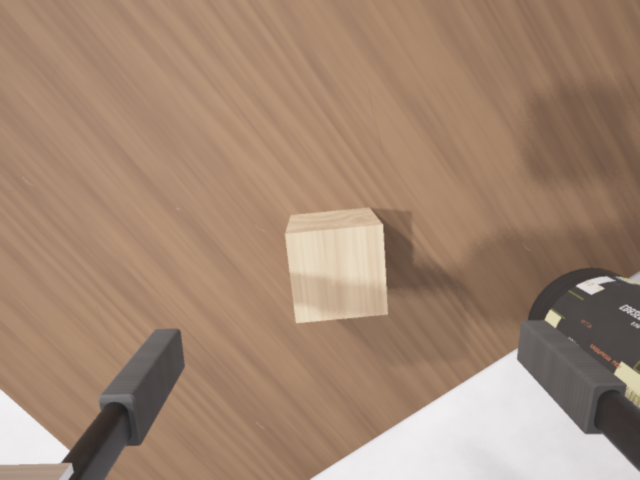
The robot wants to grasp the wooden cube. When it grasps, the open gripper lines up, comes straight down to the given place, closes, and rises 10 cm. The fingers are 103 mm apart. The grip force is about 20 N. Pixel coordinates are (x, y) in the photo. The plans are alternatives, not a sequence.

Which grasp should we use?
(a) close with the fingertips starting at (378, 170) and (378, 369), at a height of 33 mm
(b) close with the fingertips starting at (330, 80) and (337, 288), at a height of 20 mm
(a)

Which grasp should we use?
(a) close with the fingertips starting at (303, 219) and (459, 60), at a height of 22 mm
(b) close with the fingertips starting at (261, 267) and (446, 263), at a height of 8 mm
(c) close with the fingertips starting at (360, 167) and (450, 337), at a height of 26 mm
(b)

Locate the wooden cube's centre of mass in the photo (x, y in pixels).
(335, 260)

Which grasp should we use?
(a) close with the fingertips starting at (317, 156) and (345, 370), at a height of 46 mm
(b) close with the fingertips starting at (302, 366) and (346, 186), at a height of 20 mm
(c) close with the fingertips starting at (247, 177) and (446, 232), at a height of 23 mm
(b)

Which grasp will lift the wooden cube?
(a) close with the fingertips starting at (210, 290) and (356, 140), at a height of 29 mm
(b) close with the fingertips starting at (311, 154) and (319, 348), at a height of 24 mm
(b)

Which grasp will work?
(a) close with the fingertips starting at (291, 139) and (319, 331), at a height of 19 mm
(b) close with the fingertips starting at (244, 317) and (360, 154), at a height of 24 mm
(a)
